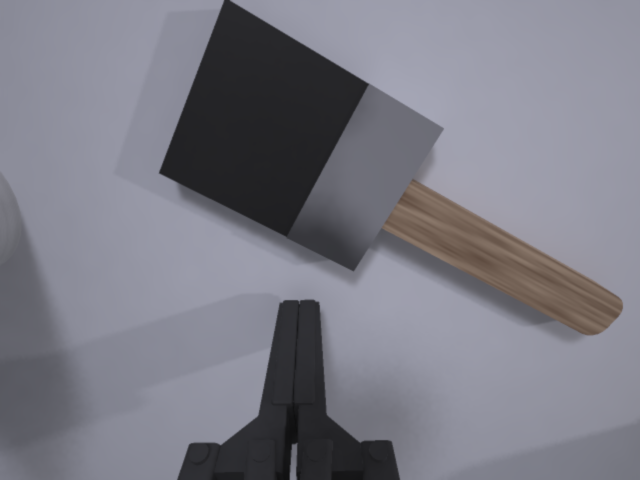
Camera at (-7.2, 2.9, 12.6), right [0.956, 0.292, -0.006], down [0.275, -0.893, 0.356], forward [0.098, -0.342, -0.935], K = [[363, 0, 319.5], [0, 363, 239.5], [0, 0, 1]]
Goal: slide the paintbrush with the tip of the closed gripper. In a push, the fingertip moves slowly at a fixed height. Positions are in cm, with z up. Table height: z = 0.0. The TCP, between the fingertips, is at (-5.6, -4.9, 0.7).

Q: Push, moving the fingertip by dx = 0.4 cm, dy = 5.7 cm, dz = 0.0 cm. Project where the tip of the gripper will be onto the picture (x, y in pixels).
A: (361, 183)

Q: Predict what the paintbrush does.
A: It slides, and turns clockwise by about 20° (seen from above).
